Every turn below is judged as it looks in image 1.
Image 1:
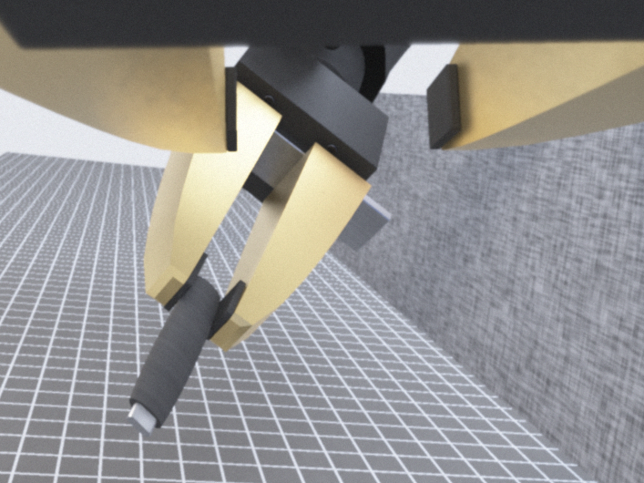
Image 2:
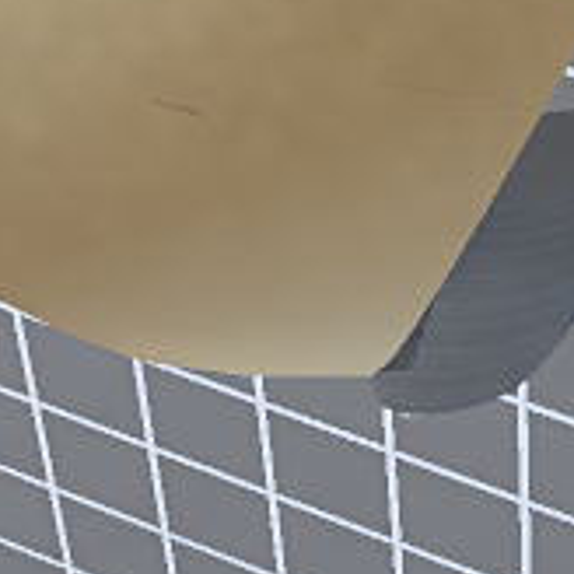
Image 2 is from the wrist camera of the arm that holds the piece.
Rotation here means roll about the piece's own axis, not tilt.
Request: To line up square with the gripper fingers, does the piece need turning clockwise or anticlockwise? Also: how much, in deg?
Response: anticlockwise, 11°
